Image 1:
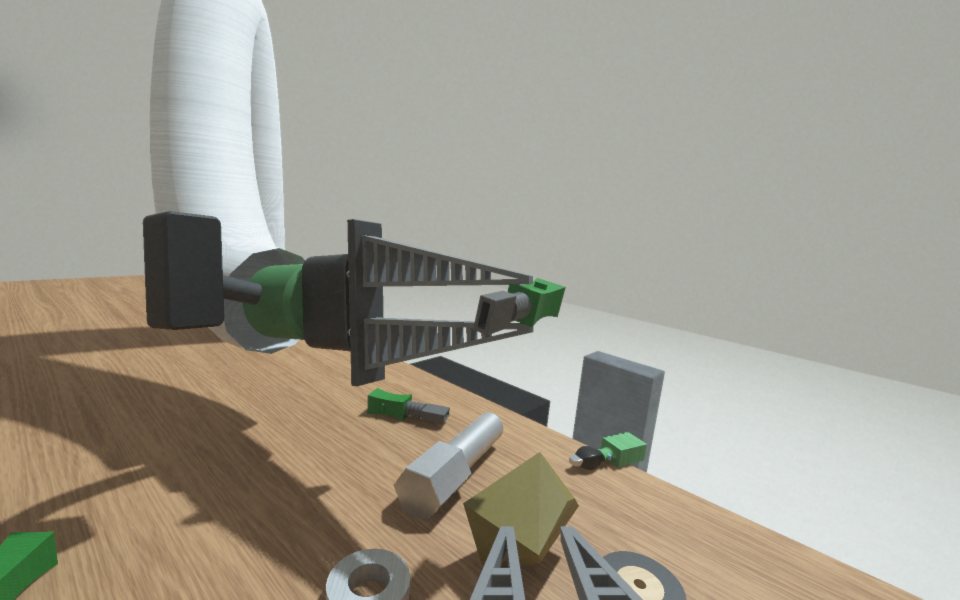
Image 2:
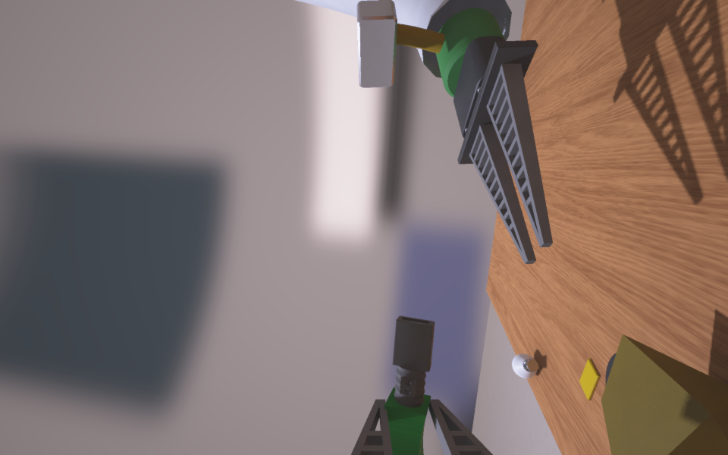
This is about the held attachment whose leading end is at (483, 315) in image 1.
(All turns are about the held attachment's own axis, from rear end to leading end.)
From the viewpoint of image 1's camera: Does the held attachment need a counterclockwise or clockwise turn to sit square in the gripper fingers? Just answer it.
Counterclockwise
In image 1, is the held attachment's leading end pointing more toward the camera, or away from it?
Toward
